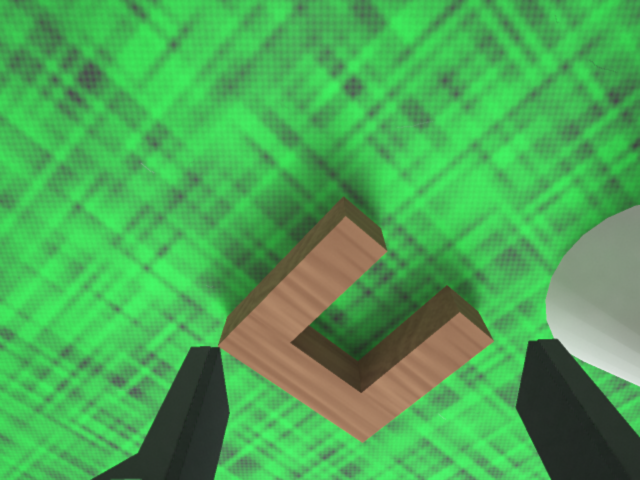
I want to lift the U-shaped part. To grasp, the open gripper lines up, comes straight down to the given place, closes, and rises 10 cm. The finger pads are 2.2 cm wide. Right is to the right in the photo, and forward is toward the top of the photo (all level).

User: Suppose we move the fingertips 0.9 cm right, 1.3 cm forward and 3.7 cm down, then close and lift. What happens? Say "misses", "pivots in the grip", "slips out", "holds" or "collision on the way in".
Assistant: misses

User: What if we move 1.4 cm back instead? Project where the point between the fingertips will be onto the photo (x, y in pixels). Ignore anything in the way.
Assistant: (369, 420)

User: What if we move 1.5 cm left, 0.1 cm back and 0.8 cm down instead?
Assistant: (313, 357)

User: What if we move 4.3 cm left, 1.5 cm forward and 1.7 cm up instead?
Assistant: (173, 373)

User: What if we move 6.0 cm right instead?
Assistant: (612, 378)
